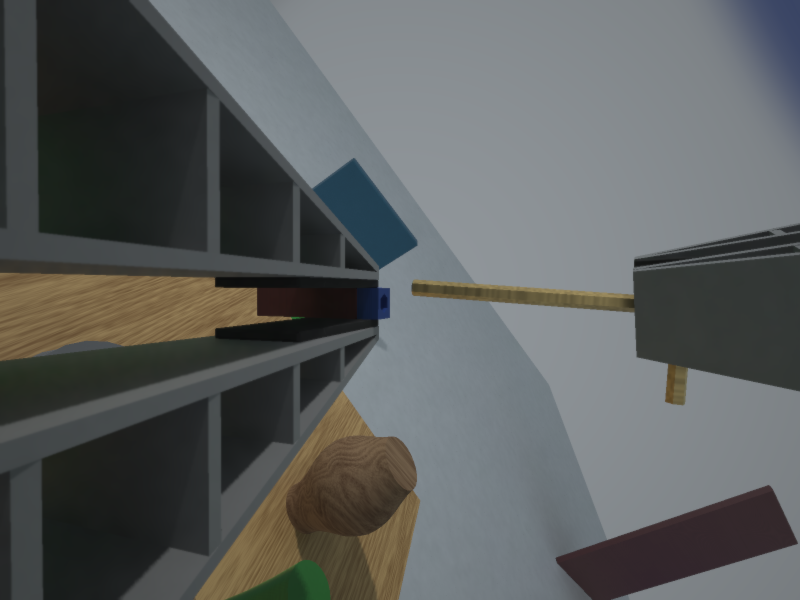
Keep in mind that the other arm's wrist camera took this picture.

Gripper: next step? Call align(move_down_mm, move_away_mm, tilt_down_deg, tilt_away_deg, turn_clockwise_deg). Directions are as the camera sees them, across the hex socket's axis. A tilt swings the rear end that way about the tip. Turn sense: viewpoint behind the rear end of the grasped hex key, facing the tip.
align(3.7, 0.1, -4, -10, -2)
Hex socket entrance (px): [384, 303]
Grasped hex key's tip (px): [412, 287]
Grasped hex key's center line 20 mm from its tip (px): [502, 294]
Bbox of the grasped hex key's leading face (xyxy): [411, 279, 414, 295]
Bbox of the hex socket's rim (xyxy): [380, 294, 387, 312]
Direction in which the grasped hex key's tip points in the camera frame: [-0.97, -0.07, 0.21]
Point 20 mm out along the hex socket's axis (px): [467, 304]
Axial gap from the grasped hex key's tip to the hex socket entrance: 7.1 mm
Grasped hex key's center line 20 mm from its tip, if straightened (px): [500, 287]
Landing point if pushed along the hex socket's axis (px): [384, 287]
